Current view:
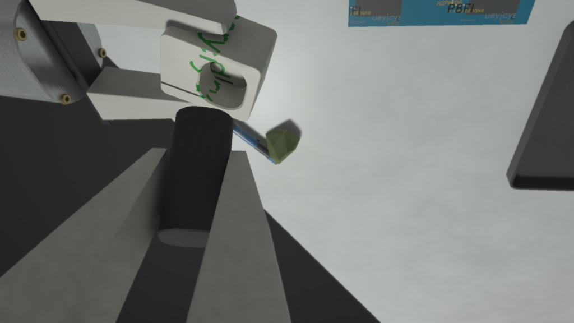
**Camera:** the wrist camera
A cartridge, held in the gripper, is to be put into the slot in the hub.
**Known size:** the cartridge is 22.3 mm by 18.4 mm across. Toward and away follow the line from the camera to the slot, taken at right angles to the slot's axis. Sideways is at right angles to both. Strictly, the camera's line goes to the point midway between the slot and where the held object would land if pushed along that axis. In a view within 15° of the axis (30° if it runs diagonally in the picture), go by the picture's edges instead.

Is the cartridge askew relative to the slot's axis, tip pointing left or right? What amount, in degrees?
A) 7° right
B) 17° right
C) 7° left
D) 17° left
D
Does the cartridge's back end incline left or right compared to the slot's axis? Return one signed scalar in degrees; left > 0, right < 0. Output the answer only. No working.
-17
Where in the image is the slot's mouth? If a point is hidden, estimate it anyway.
(221, 87)
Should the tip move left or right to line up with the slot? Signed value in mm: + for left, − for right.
+0.5
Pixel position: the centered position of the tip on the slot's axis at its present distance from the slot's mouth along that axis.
(195, 140)
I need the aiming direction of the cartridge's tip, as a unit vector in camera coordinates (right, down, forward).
[0.01, -0.91, 0.41]
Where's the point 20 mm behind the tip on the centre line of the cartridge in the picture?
(198, 180)
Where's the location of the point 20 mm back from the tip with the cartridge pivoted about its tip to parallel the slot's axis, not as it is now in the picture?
(181, 171)
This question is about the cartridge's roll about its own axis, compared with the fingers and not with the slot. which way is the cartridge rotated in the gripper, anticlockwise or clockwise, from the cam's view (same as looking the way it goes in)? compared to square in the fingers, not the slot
clockwise
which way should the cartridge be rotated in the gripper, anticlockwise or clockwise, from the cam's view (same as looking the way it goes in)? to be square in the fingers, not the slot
anticlockwise
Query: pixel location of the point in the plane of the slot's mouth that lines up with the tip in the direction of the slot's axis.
(232, 69)
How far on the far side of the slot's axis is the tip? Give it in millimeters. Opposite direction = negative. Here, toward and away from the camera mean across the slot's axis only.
-11.5
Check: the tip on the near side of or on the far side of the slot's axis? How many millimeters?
11.5 mm to the near side
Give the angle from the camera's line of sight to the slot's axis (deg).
47
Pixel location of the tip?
(205, 124)
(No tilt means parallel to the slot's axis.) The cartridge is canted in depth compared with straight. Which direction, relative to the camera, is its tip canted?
Toward the camera
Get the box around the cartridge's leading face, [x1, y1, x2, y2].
[177, 106, 232, 139]
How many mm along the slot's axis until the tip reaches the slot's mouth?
29.0 mm
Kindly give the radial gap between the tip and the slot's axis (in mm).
11.5
